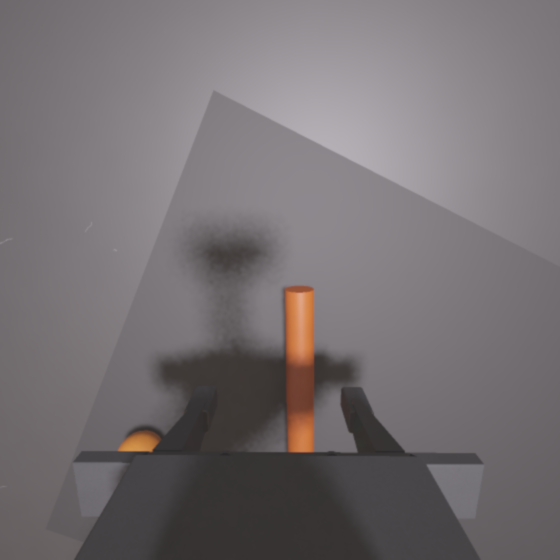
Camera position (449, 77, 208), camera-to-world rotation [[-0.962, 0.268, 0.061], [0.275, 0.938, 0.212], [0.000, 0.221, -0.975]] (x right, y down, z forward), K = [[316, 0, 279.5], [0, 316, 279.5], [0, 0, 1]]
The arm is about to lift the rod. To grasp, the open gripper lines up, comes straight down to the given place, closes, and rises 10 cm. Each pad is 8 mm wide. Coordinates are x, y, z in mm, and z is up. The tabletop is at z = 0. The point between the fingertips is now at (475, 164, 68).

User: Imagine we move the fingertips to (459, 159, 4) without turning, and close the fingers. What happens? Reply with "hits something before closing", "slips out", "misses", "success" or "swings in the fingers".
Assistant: success

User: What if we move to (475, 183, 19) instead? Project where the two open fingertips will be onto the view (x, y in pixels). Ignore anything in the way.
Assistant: (240, 378) and (333, 378)

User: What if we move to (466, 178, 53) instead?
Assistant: (245, 399) and (356, 400)

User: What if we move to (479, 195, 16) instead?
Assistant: (241, 392) and (331, 393)

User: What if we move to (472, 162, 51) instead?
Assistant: (226, 373) and (337, 374)
